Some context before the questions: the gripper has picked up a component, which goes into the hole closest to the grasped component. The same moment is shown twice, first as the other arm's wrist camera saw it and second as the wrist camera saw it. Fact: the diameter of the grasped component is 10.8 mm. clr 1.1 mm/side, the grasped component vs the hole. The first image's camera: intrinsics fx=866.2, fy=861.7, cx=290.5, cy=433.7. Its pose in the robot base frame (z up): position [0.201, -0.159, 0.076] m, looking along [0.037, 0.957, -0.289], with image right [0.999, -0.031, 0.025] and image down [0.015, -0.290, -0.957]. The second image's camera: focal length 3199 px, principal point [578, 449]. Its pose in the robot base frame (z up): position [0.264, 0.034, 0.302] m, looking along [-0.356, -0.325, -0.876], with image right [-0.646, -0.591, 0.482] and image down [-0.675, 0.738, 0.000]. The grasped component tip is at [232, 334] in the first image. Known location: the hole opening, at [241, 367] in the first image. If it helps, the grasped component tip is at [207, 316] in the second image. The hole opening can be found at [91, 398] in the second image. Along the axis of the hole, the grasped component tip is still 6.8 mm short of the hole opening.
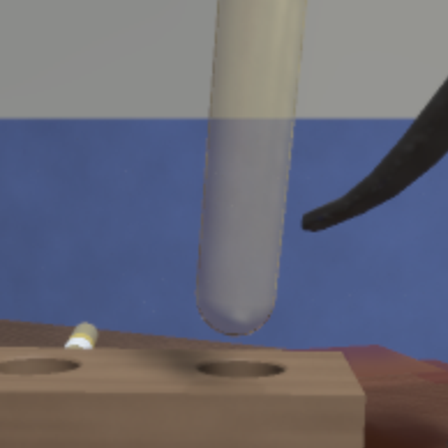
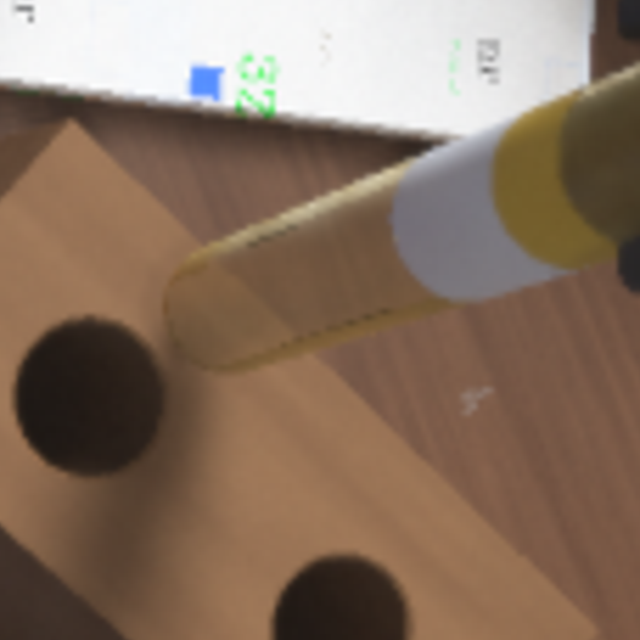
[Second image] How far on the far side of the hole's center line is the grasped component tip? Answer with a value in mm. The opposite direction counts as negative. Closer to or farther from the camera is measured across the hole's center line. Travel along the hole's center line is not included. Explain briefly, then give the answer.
The second image: tip at [207, 316], hole at [91, 398]
The first image: tip at [232, 334], hole at [241, 367]
Let g be the gap along the axis, d the offset away from the second image's camera, and s the offset downward in the second image
s ≈ -6.2 mm
In the second image it looks 9.8 mm out along the axis: 0.35 g + 0.94 d + 0.03 s = 9.8
In the first image it looks 4.5 mm out along the axis: 0.98 g - 0.15 d + 0.15 s = 4.5
Solving: g = 6.8 mm, d = 8.1 mm
=> 8.1

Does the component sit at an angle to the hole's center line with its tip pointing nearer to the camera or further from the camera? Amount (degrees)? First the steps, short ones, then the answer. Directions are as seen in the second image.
Tip at [207, 316]
50 mm back along its center line: [461, 223]
If it were straight, that would be at [483, 289]
The difference has a component of 16.1 px nearer to the camera
At about 12.93 px/mm, that's 16.1 / 12.93 = 1.2 mm
Its tail end leans asin(1.2 / 50) = 1° that way, so its tip points further from the camera
=> further, 1°

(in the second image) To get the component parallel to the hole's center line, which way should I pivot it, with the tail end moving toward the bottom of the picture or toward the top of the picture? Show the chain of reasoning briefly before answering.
Tip at [207, 316]
50 mm back along its center line: [461, 223]
If it were straight, that would be at [483, 289]
The difference has a component of 67.2 px toward the top of the picture
At about 14.54 px/mm, that's 67.2 / 14.54 = 4.6 mm
Its tail end leans asin(4.6 / 50) = 5° that way, so its tip points toward the bottom of the picture
=> down
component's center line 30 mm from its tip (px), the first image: [253, 101]
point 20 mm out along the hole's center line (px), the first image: [242, 231]
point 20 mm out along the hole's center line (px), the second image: [180, 395]
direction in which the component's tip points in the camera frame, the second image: [-0.45, 0.09, 0.89]
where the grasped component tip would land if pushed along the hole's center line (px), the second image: [176, 319]
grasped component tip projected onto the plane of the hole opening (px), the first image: [231, 382]
